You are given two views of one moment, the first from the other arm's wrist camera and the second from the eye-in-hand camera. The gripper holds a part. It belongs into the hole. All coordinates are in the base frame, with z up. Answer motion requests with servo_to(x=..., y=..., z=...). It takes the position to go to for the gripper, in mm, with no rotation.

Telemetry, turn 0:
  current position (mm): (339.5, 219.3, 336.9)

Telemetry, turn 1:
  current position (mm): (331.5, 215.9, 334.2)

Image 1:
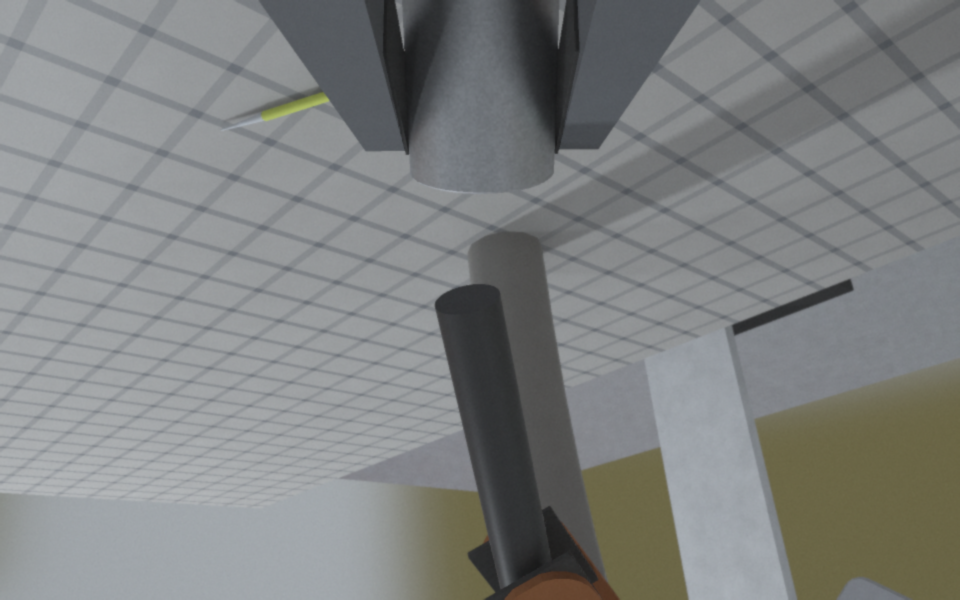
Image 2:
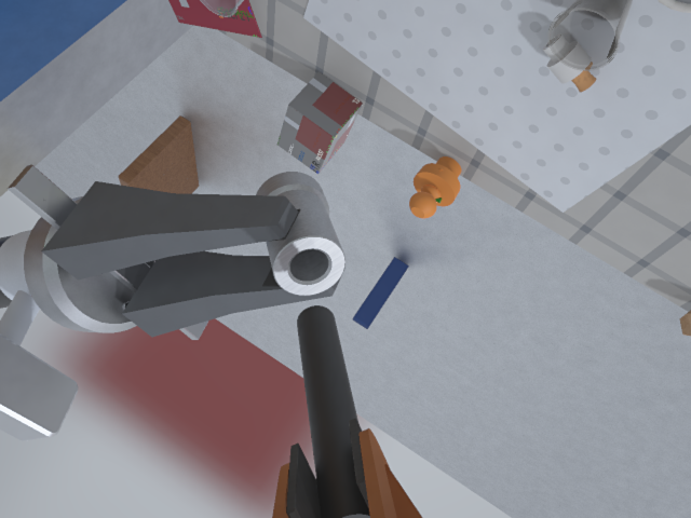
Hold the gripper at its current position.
servo_to(x=331.5, y=215.9, z=334.2)
